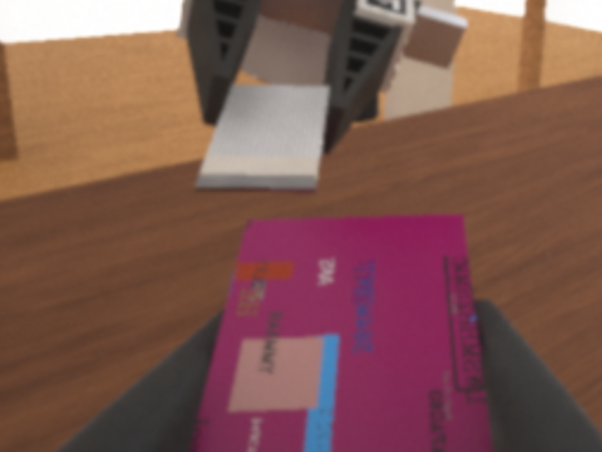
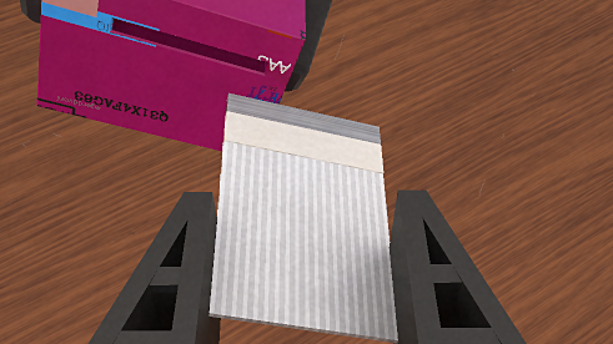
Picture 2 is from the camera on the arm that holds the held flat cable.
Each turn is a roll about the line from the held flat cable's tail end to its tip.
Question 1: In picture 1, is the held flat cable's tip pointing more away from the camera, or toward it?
Toward
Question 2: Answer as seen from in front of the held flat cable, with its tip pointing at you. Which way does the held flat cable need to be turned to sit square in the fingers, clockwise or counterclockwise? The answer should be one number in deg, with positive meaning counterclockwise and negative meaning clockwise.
-16
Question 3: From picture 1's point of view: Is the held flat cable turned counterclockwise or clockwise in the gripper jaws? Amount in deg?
16° counterclockwise
